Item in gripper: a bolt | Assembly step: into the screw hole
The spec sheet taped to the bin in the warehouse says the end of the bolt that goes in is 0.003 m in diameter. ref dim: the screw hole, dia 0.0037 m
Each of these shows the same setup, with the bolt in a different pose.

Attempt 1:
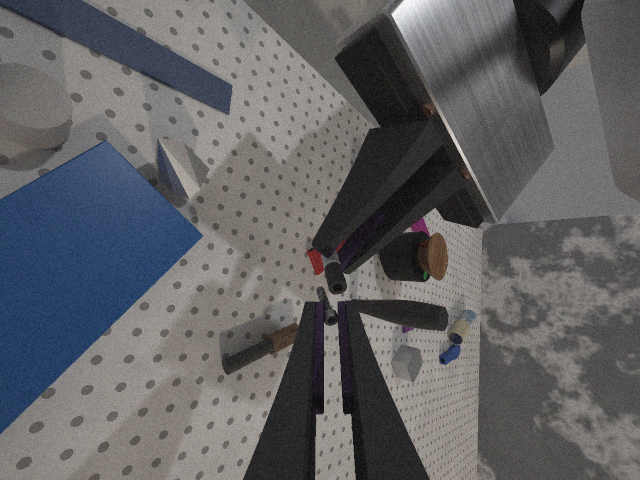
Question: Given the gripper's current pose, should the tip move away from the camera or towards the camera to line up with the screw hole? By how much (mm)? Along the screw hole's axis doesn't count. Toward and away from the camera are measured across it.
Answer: 1.5 mm away
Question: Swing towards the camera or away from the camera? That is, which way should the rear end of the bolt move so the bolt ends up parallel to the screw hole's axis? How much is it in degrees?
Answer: 8° away
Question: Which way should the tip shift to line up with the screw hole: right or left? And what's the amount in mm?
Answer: 6.6 mm right
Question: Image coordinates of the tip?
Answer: [320, 289]
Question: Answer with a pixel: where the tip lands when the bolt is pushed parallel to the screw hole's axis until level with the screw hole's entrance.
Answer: [319, 288]
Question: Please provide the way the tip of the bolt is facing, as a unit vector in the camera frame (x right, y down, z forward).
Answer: [-0.22, -0.41, 0.88]

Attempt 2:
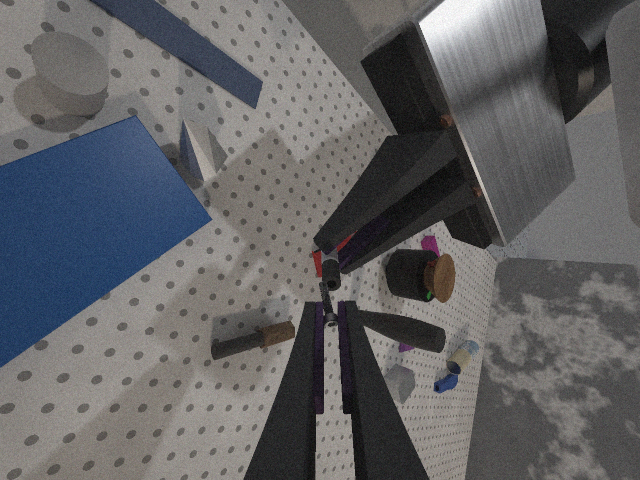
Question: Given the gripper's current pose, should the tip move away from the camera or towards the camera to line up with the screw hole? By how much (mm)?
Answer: 2.1 mm away
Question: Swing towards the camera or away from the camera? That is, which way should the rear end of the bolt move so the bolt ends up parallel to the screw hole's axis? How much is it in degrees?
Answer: 9° towards
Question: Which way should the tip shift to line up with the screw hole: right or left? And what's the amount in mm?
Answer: 3.2 mm right
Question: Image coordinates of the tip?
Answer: [322, 283]
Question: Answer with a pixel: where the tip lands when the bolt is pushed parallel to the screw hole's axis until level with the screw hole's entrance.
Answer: [322, 280]
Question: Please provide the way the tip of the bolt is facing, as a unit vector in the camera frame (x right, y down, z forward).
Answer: [-0.16, -0.65, 0.75]

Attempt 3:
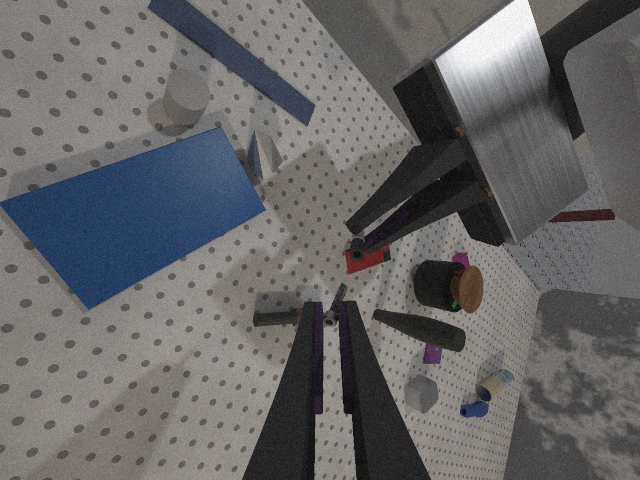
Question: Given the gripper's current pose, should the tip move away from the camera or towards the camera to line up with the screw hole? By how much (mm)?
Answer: 4.1 mm away
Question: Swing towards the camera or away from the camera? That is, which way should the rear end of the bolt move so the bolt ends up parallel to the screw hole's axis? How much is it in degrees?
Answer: 7° towards
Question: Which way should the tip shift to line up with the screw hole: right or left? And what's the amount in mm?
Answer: 4.4 mm right
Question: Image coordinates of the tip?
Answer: [343, 286]
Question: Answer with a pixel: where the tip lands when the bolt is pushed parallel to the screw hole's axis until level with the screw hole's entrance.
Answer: [348, 246]
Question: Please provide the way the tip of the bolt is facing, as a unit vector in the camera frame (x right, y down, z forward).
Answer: [0.34, -0.53, 0.78]
